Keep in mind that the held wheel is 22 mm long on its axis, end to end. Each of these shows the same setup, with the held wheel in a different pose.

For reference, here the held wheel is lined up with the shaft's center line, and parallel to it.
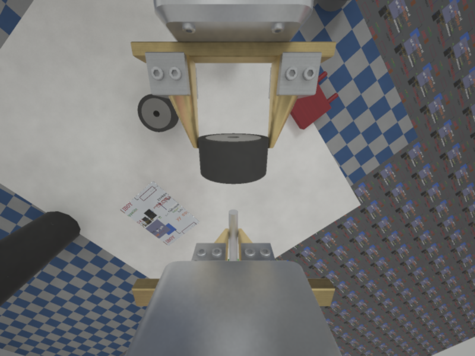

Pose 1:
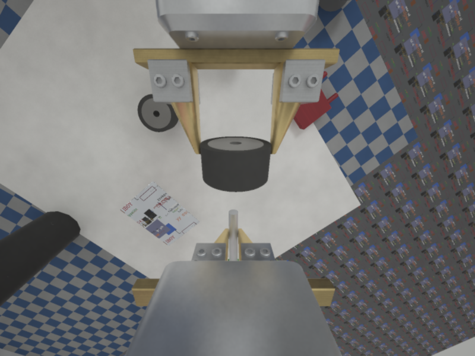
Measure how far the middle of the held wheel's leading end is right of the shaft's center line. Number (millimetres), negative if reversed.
1.2
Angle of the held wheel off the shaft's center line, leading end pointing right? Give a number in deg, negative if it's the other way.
0
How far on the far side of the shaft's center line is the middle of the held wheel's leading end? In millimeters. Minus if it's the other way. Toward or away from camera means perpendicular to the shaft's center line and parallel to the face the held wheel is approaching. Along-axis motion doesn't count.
-0.6
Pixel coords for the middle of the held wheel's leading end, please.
[235, 176]
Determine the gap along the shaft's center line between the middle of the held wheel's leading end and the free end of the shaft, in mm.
26.5 mm

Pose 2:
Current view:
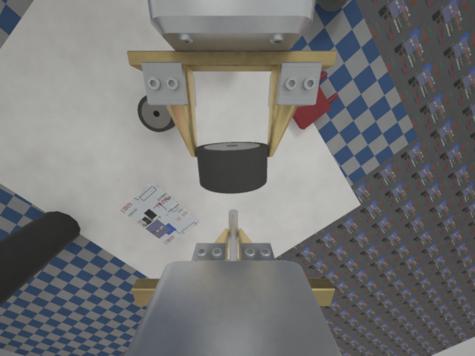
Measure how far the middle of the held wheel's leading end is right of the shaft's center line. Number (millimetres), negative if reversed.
-0.1
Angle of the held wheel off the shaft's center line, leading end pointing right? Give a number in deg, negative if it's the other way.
2
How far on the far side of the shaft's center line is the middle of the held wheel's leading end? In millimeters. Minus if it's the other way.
-4.1
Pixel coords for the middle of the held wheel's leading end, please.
[233, 180]
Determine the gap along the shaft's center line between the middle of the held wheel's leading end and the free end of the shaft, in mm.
25.1 mm

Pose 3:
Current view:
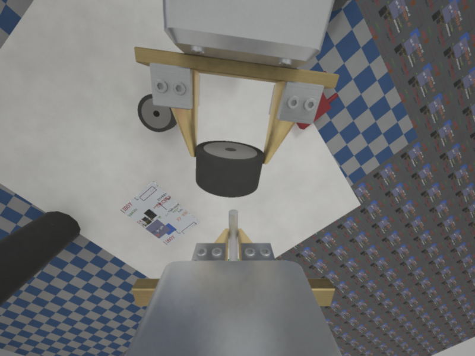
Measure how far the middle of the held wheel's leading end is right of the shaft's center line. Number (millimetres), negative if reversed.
-4.0
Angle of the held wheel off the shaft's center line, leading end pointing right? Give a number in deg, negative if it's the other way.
-6
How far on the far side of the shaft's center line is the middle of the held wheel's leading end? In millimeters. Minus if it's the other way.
2.5
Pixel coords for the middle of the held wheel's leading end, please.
[227, 181]
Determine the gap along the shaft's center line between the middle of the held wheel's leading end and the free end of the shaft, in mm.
22.4 mm

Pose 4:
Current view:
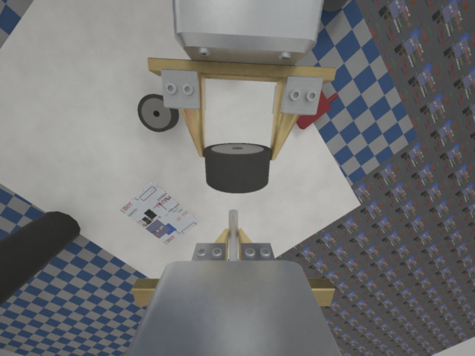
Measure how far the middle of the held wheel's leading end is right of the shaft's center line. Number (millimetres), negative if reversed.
2.5
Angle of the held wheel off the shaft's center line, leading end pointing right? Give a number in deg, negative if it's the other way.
0
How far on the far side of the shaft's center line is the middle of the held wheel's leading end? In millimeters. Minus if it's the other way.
3.6
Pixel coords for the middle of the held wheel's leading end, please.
[237, 180]
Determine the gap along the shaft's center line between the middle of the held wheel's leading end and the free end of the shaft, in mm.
22.3 mm

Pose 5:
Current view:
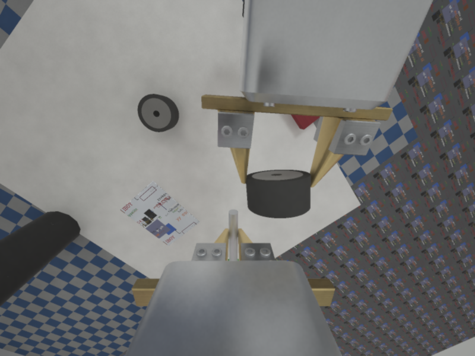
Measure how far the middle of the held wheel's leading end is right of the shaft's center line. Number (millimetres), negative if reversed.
30.1
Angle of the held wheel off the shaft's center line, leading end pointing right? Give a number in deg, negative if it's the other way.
6
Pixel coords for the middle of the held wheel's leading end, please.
[277, 205]
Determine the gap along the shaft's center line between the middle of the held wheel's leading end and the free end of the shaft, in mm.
5.2 mm

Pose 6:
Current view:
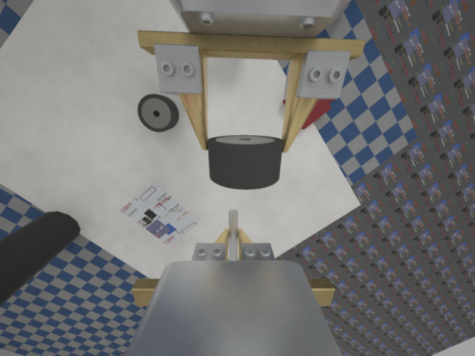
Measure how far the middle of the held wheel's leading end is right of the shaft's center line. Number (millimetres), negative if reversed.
6.6
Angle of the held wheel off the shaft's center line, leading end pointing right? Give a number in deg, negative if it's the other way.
0
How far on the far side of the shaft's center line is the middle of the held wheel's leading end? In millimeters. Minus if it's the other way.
-6.2
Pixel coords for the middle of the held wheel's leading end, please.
[244, 175]
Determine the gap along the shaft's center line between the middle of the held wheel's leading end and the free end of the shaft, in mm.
29.2 mm

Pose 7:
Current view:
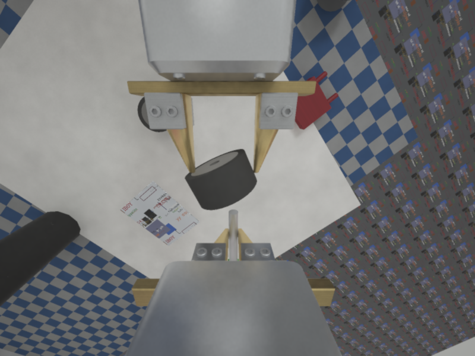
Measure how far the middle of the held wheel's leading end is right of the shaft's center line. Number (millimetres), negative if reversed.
-3.2
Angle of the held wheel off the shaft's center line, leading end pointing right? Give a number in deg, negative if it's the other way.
24
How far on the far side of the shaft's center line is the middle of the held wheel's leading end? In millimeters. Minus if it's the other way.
1.0
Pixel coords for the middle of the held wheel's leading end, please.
[228, 191]
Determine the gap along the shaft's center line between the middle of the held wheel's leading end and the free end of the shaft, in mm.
15.1 mm
